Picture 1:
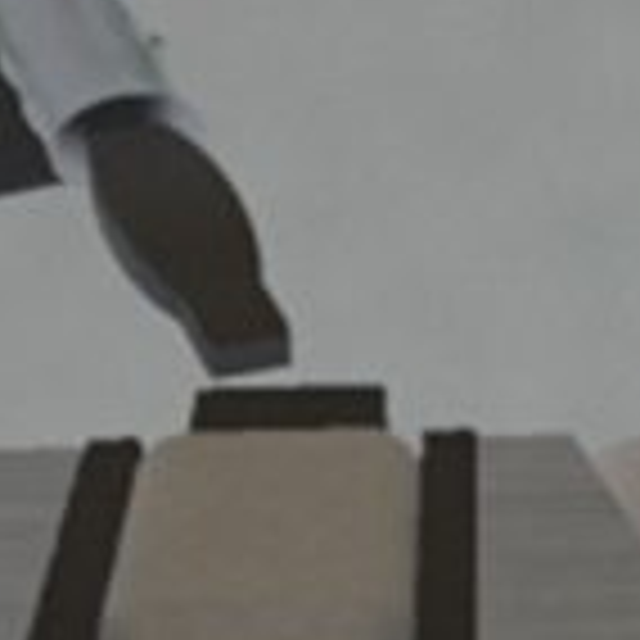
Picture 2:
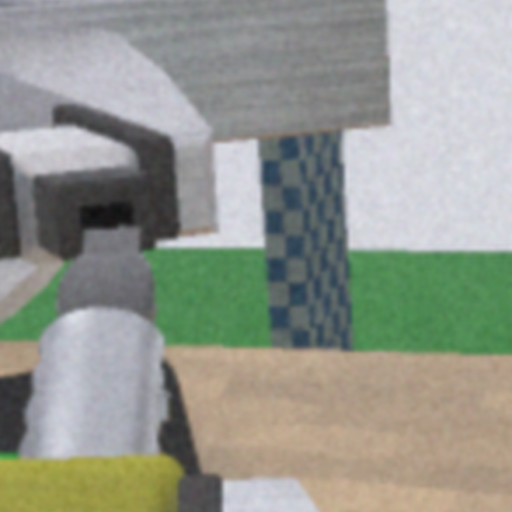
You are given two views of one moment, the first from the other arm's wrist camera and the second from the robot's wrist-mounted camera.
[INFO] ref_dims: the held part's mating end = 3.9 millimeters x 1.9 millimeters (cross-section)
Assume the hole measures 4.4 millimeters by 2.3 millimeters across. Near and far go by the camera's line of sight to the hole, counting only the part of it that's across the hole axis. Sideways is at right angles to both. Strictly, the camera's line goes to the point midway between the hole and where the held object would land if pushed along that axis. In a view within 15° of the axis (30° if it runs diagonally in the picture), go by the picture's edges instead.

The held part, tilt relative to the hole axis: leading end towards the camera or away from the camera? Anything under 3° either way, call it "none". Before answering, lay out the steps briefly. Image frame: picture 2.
Leading end at (114, 239)
30 mm back along its center line: (96, 394)
If it were straight, that would be at (257, 310)
The difference has a component of 98.6 px towards the camera
At about 15.23 px/mm, that's 98.6 / 15.23 = 6.5 mm
Its back end leans asin(6.5 / 30) = 13° that way, so its leading end points away from the camera
Answer: away

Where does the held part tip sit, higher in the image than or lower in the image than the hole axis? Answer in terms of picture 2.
lower

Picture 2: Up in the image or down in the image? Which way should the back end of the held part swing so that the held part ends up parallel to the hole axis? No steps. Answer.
up

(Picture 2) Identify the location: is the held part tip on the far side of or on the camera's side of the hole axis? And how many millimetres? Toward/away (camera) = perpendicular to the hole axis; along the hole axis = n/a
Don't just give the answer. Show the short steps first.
Leading end at (114, 239), hole at (107, 218)
Gap along the axis ≈ 9.7 mm
Pushed straight in, it lands at (77, 221)
Its miss has a component of 25.6 px towards the camera
Scale that way ≈ 12.48 px/mm
Offset = 25.6 / 12.48 = 2.1 mm
Answer: camera's side, 2.1 mm
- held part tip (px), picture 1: (253, 358)
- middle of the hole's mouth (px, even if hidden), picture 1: (295, 446)
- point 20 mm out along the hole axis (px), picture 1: (317, 272)
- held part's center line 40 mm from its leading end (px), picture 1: (47, 4)
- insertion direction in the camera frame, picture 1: [0.03, 0.48, -0.88]
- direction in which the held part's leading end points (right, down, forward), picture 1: [0.37, 0.56, -0.74]
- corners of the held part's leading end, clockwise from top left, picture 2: (90, 229), (137, 228), (138, 249), (91, 251)
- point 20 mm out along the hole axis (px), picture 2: (190, 257)
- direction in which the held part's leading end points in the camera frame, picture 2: [-0.05, -0.47, 0.88]
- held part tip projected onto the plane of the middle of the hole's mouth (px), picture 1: (238, 448)

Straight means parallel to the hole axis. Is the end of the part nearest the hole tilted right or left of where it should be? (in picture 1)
right

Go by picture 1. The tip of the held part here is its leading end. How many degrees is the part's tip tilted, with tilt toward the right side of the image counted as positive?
21°
